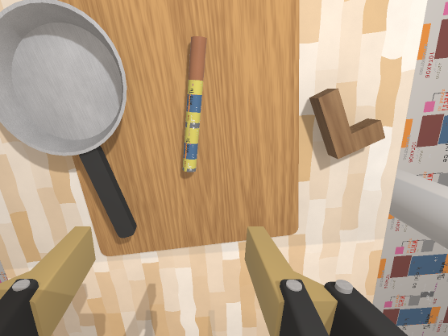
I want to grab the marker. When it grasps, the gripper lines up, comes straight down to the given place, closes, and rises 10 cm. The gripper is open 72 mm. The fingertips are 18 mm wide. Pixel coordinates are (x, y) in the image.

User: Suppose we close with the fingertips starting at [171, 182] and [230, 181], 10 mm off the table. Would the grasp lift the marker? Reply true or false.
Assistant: false
